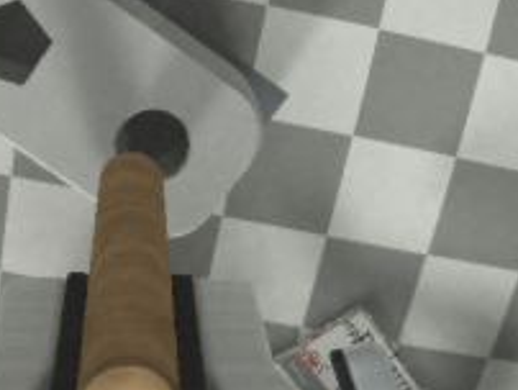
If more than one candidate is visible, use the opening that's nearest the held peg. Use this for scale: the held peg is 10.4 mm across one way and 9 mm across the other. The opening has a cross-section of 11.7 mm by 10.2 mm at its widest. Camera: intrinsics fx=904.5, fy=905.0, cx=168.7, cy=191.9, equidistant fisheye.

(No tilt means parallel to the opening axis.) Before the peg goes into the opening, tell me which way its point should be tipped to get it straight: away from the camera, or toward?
Away

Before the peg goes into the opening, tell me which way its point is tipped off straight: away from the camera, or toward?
Toward

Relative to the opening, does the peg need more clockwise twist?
Yes.

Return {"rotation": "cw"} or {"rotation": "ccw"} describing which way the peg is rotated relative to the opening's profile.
{"rotation": "ccw"}

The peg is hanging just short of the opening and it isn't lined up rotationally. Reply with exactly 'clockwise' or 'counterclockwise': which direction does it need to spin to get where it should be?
clockwise

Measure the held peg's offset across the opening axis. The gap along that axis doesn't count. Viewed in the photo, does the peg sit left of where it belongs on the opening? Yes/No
Yes

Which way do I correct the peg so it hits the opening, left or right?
right

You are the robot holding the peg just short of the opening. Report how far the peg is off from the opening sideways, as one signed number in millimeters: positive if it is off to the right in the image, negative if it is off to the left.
-2 mm

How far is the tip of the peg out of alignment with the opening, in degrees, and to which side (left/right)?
3.6 degrees, left

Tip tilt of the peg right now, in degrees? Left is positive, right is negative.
+3.6°

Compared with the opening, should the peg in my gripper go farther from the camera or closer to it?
It should go closer to the camera.
